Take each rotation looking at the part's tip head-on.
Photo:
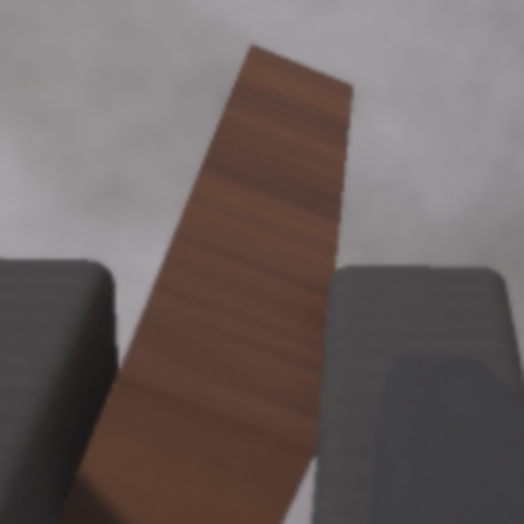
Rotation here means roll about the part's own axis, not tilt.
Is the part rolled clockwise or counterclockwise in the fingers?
Counterclockwise
